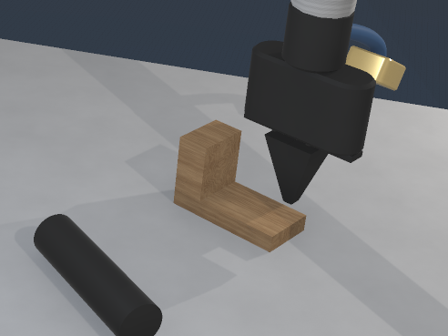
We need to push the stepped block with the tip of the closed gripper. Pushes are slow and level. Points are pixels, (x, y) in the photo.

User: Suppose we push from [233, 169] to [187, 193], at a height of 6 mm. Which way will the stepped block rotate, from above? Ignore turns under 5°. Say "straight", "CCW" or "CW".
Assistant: CCW
